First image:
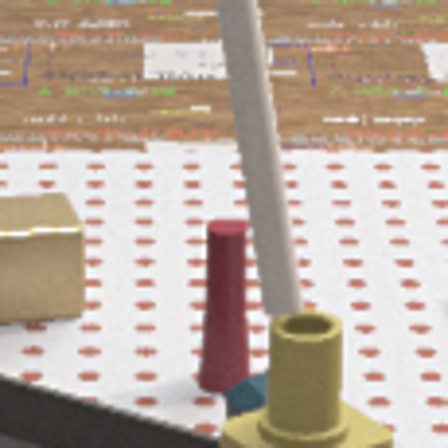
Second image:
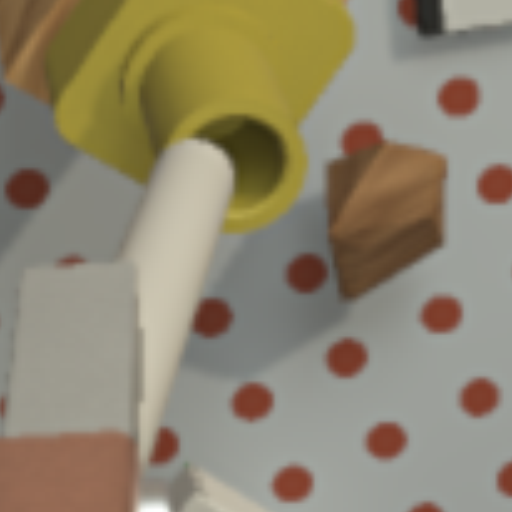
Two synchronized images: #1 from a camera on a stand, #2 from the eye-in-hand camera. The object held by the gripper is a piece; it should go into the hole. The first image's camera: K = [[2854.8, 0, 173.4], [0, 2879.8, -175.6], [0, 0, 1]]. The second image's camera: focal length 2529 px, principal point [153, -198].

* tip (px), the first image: [284, 311]
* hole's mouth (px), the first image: [305, 324]
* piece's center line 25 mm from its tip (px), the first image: [267, 201]
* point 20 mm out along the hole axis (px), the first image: [307, 240]
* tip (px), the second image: [193, 179]
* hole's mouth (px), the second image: [235, 166]
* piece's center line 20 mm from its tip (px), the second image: [174, 231]
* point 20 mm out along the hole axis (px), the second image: [263, 241]
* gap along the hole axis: 2.3 mm
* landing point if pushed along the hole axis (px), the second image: [190, 171]
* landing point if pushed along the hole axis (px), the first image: [284, 320]
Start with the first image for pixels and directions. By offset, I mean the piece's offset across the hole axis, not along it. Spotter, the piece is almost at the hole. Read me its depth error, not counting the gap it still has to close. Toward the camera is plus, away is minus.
-1.5 mm
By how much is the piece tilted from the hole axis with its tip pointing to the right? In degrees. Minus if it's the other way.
10
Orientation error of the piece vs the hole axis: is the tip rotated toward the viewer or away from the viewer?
toward
